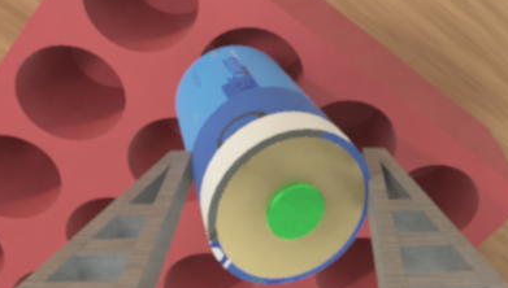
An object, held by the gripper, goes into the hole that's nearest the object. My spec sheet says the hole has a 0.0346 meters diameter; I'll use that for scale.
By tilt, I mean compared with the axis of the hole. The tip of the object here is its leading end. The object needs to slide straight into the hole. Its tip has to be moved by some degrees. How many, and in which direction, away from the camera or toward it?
12 degrees, toward the camera.

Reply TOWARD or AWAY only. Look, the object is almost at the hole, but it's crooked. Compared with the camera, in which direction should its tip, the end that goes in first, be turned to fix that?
TOWARD

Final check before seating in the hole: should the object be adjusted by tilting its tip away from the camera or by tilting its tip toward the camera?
It should be adjusted by tilting its tip 12° toward the camera.

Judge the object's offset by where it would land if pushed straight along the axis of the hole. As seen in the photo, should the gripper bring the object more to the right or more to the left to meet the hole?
It should bring it more to the right.

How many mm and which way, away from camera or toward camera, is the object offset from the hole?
2.2 mm away from the camera.

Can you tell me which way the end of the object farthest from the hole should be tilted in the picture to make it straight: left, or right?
Left
